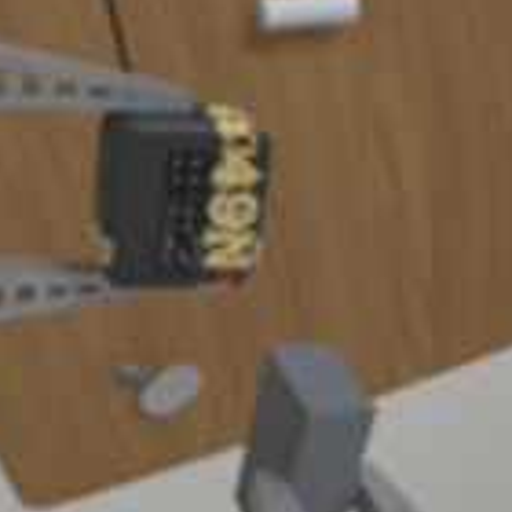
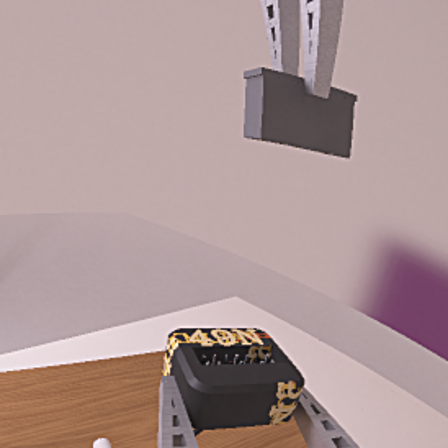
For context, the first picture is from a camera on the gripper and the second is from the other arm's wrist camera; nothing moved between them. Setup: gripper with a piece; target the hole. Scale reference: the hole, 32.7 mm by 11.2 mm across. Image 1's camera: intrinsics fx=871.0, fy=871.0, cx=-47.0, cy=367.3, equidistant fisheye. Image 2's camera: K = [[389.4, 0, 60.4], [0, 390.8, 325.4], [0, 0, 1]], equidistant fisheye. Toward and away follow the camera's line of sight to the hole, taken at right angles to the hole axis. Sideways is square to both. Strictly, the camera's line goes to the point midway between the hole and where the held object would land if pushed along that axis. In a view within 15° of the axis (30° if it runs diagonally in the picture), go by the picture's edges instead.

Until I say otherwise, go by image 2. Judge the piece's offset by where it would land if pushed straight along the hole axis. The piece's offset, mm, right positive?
6.9 mm

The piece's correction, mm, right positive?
-6.9 mm

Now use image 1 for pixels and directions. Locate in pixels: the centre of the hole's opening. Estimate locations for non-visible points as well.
[183, 215]

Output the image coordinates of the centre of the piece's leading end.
[278, 422]

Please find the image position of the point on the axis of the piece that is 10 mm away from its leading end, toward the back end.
[297, 459]

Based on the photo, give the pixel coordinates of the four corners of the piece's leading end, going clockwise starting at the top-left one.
[266, 343], [326, 342], [286, 490], [232, 494]

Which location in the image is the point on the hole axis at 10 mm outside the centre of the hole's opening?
[195, 233]

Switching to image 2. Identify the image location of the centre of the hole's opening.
[240, 354]

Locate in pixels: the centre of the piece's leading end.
[298, 147]

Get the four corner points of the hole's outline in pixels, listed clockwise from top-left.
[191, 346], [273, 345], [287, 362], [201, 365]

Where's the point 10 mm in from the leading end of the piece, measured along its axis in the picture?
[301, 114]

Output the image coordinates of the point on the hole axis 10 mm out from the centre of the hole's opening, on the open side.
[246, 328]

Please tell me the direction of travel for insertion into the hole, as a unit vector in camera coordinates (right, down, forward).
[0.00, 0.89, 0.46]

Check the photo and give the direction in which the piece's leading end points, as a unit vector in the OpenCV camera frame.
[0.00, 0.89, 0.46]

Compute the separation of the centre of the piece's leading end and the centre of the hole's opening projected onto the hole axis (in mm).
68.9

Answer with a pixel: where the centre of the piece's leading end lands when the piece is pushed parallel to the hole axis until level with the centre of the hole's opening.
[260, 354]

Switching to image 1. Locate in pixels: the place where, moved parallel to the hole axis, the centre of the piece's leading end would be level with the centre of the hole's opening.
[179, 246]
